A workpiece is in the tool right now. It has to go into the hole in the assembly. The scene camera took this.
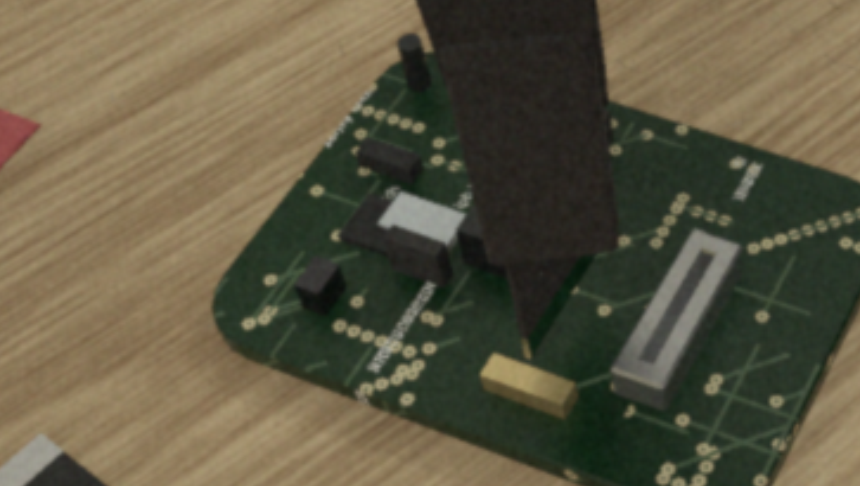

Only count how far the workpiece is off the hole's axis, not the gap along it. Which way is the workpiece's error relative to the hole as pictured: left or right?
Left
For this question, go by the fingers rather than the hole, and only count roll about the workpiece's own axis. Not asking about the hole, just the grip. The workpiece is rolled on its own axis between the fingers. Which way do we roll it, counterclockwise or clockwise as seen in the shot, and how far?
Counterclockwise, 31°
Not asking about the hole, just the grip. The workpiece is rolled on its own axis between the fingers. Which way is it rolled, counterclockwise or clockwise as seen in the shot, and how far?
Clockwise, 31°
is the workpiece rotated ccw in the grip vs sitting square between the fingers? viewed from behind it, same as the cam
no
